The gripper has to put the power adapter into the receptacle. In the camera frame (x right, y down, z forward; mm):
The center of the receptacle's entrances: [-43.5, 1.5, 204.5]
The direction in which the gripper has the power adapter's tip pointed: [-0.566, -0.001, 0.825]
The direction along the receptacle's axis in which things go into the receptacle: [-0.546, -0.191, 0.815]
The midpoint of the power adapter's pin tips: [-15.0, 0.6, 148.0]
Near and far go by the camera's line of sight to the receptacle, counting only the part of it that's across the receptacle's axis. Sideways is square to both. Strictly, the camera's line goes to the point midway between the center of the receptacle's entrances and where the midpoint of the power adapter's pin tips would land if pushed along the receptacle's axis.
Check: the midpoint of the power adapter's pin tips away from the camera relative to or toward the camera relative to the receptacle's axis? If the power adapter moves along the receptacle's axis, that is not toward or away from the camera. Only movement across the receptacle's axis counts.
Toward
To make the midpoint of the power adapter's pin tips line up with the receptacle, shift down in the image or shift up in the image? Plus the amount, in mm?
Down, 8.8 mm
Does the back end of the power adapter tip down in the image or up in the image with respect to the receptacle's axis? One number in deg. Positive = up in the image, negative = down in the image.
10.3
